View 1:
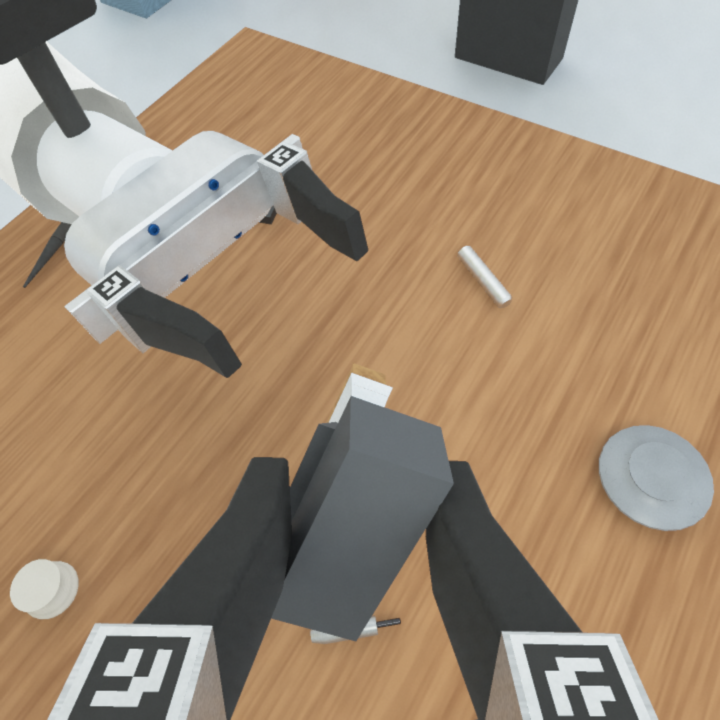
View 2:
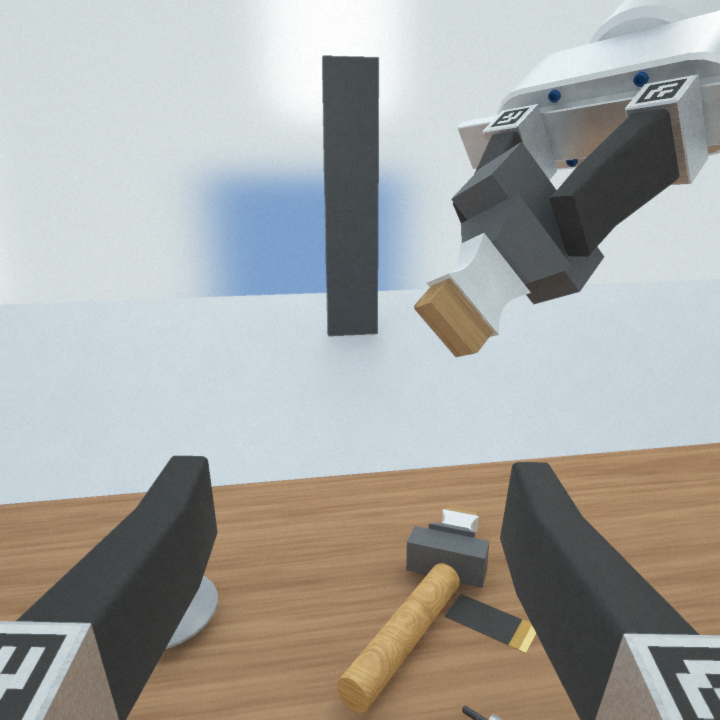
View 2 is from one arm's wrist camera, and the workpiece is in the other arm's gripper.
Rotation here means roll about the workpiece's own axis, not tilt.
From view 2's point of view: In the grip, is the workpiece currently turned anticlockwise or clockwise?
anticlockwise
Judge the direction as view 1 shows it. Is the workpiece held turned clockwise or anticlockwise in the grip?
clockwise
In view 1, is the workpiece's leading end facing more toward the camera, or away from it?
away
